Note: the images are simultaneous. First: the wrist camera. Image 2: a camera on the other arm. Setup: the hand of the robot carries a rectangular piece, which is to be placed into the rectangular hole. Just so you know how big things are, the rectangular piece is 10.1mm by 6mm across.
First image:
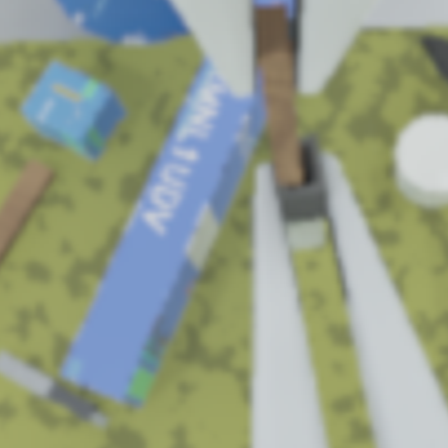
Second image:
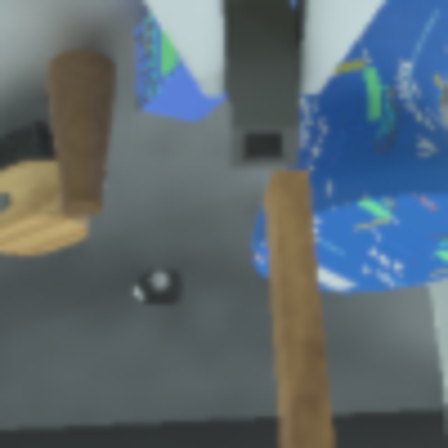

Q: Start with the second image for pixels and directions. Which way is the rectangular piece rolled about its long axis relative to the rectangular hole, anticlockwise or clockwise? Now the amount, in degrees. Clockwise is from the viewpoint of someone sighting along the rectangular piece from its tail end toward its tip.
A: Unclear from this view: somewhere between 14° clockwise and 15° anticlockwise. I'd look again from closer, or from another side.
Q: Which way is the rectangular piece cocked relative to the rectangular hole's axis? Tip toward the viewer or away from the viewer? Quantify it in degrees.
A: Away, 1°
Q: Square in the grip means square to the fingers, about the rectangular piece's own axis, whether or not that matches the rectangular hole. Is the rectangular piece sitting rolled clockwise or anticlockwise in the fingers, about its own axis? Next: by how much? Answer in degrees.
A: Hard to tell from this view: somewhere between 20° clockwise and 9° anticlockwise. I'd look again from closer, or from another side.
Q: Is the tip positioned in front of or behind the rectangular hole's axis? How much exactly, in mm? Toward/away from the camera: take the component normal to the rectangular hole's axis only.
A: In front, 1.8 mm
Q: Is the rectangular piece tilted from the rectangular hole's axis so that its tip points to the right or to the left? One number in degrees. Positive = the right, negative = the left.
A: -2
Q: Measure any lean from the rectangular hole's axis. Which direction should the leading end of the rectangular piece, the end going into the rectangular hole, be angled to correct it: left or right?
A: right
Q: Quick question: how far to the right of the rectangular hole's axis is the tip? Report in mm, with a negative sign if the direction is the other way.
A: 3.3
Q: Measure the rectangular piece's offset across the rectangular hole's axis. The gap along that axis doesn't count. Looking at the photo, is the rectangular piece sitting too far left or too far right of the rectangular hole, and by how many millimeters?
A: Too far right, 3.3 mm
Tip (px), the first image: (288, 165)
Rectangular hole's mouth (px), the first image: (299, 165)
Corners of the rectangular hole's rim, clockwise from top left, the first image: (281, 147), (309, 142), (317, 183), (289, 188)
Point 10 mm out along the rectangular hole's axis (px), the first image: (299, 152)
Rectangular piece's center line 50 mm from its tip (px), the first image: (279, 91)
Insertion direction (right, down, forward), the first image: [0.01, 0.35, 0.94]
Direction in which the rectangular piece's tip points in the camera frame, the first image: [0.03, 0.32, 0.95]
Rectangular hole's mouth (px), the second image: (265, 148)
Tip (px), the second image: (286, 182)
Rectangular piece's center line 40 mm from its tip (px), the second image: (305, 424)
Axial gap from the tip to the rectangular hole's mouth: 7.4 mm
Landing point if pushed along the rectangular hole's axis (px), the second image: (284, 143)
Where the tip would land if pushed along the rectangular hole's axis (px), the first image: (288, 174)
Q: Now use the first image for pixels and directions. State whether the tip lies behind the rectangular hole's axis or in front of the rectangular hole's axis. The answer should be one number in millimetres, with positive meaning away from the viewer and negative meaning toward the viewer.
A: -2.5
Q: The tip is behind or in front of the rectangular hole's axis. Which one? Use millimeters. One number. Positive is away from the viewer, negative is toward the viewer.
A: -2.5
